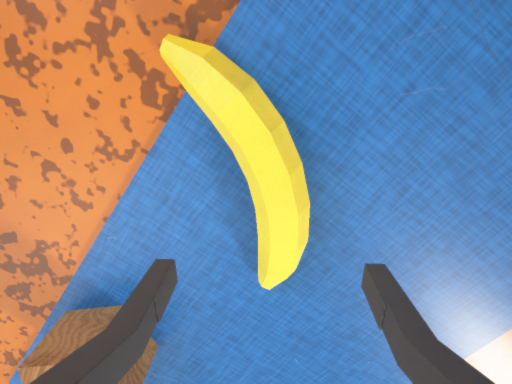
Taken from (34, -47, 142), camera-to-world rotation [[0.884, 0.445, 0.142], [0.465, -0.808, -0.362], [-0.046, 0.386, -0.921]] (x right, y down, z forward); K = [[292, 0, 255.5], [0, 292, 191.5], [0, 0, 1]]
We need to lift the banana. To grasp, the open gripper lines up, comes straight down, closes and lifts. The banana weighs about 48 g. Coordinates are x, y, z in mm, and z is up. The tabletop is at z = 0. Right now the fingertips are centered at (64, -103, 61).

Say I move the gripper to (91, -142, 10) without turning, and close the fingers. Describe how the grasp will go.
It slips out of the fingers as they lift.
